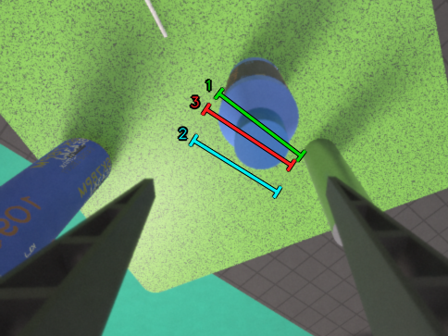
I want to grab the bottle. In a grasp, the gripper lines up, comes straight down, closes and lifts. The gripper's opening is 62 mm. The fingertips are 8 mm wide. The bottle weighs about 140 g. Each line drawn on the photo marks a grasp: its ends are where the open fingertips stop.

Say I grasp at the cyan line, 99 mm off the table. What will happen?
The fingers miss it, and close on air.
